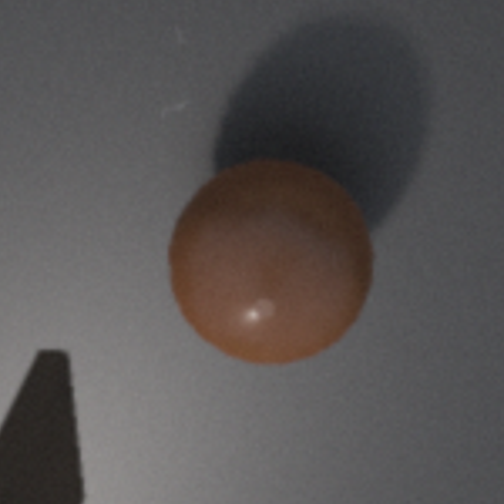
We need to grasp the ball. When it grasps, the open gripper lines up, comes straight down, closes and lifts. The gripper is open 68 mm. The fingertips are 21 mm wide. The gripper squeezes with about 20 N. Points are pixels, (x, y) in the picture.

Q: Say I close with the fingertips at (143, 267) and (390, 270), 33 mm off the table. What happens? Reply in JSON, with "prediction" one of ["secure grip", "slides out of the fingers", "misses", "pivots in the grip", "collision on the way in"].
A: {"prediction": "secure grip"}
